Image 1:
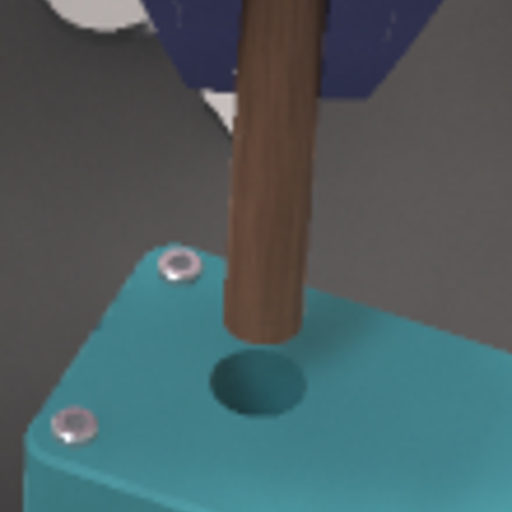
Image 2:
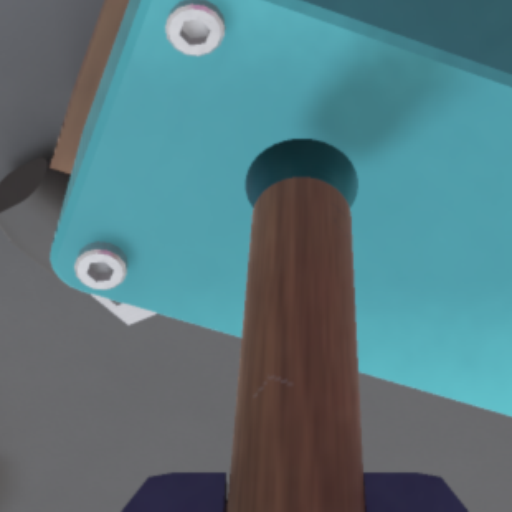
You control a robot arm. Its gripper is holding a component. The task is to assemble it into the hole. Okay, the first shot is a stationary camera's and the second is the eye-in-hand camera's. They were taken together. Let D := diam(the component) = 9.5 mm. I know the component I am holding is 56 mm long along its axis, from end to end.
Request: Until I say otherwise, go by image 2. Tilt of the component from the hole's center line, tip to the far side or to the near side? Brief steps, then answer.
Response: Tip at x=301, y=220
30 mm back along its center line: x=297, y=442
If it were straight, that would be at x=303, y=464
The difference has a component of 20.9 px to the near side
At about 9.42 px/mm, that's 20.9 / 9.42 = 2.2 mm
Its rear end leans asin(2.2 / 30) = 4° that way, so its tip points to the far side
Final answer: Far side
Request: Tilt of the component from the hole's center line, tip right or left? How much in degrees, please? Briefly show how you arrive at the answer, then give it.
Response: Tip at x=301, y=220
30 mm back along its center line: x=297, y=442
If it were straight, that would be at x=303, y=464
The difference has a component of 6.0 px left
At about 13.53 px/mm, that's 6.0 / 13.53 = 0.4 mm
Its rear end leans asin(0.4 / 30) = 1° that way, so its tip points right
Final answer: Right, 1 degree
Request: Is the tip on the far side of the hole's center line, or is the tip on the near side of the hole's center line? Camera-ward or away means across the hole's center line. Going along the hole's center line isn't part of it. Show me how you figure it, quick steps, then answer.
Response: Image 2: tip at x=301, y=220, hole at x=301, y=185
Image 1: tip at x=262, y=319, hole at x=258, y=383
Let g be the gap along the axis, d the offset away from image 2's camera, and s the offset to the right in image 2
s ≈ 0.0 mm
In image 2 it looks 3.3 mm out along the axis: 0.58 g + 0.81 d = 3.3
In image 1 it looks 7.5 mm out along the axis: 0.72 g - 0.7 d + 0.04 s = 7.5
Solving: g = 8.5 mm, d = -2.0 mm
Final answer: Near side
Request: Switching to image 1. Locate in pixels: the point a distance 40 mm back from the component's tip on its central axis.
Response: x=281, y=40
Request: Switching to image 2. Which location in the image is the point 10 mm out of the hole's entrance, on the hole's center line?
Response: x=302, y=246
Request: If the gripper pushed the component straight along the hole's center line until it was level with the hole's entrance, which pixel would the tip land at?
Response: x=301, y=169
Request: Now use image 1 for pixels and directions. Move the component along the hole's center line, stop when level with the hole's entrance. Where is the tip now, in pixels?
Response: x=258, y=371
